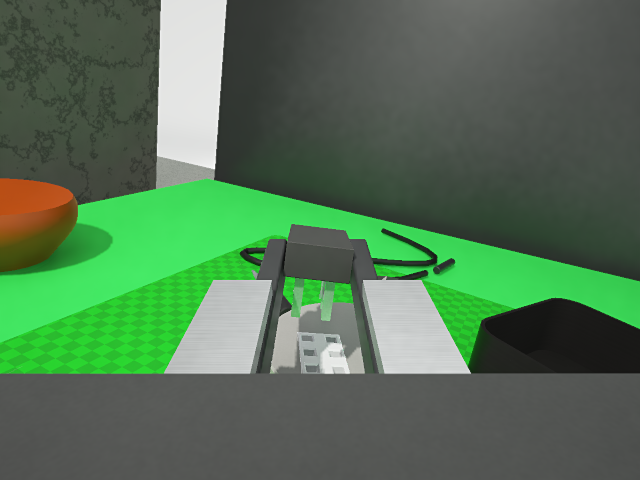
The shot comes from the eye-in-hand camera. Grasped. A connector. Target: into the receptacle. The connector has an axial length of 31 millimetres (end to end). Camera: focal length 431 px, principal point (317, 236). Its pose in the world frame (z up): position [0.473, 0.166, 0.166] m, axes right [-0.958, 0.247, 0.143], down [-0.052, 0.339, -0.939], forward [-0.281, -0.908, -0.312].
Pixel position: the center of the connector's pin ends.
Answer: (310, 306)

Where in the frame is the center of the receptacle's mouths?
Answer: (322, 352)

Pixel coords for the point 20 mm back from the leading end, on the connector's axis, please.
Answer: (316, 260)

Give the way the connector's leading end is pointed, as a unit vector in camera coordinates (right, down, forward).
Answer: [-0.13, 0.97, 0.20]

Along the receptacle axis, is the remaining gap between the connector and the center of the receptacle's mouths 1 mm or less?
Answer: No

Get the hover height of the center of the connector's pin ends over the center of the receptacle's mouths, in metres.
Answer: 0.0262

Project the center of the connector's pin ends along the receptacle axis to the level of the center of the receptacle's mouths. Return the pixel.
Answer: (302, 358)

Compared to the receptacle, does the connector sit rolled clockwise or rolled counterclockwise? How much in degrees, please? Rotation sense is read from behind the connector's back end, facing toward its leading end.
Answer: 6.3° clockwise

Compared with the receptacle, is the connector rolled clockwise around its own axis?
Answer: Yes

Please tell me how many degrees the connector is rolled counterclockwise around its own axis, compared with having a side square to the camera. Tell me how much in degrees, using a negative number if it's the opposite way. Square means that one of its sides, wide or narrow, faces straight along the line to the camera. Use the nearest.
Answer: 2.8

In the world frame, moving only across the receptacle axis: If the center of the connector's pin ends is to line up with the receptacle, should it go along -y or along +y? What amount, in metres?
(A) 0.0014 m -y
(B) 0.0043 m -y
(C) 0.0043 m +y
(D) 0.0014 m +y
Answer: B

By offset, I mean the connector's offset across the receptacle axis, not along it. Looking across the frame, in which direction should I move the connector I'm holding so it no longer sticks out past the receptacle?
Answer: To the right.

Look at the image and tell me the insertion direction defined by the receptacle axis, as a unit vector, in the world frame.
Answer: [0.00, 0.00, -1.00]

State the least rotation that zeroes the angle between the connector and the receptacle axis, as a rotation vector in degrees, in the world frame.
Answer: [-7, 1, 0]

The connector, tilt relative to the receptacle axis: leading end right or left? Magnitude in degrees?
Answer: 1.4° right

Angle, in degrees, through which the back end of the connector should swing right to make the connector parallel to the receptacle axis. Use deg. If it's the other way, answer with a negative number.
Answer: 1.4

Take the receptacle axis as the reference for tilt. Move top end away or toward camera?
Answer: toward

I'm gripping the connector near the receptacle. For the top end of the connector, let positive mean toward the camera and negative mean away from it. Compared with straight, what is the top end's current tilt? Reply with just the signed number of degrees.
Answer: -6.6

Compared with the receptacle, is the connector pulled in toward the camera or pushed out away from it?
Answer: Pulled in
